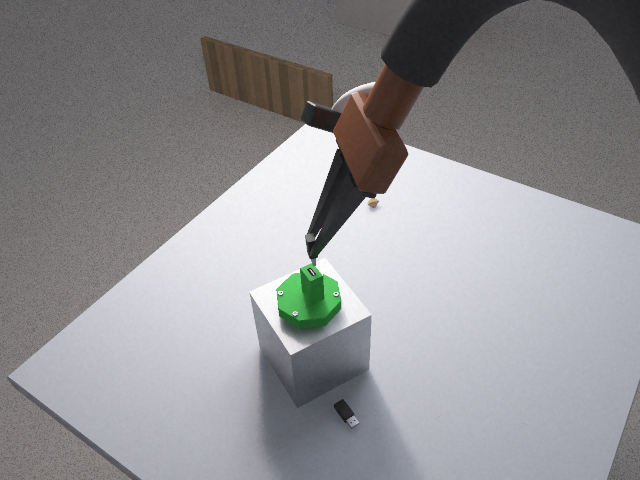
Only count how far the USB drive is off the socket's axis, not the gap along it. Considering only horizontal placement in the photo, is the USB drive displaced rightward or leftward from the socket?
It's displaced rightward.

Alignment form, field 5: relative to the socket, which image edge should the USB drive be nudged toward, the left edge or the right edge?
Left edge

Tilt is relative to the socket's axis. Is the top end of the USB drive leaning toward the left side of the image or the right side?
Left side

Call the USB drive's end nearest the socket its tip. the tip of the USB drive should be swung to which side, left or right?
left

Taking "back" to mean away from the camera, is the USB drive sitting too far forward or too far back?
too far back

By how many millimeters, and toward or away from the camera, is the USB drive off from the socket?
5.5 mm away from the camera.

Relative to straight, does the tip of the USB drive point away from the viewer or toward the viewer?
toward
